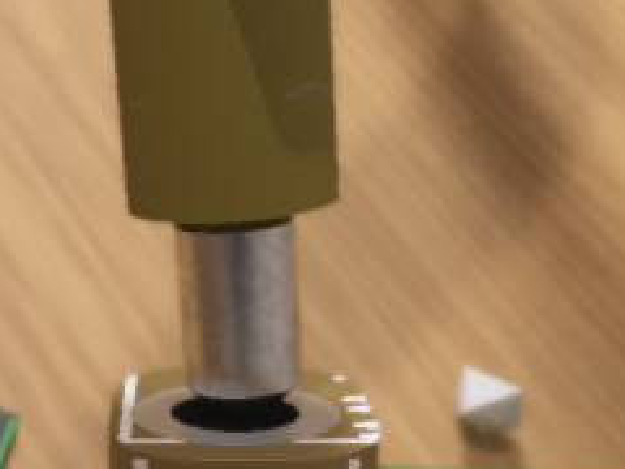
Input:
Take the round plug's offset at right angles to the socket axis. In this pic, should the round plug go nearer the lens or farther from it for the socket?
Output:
Nearer

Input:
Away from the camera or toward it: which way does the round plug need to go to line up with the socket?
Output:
toward

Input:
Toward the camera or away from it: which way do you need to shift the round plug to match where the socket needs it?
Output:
Toward

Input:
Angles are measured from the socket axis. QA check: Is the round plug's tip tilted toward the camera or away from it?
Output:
The tip is tilted 2° away from the camera.

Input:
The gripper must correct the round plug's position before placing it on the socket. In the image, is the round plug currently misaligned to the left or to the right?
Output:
To the right

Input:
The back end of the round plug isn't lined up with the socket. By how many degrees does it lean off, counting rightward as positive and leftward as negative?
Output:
-4°

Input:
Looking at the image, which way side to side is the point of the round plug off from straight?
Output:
Right
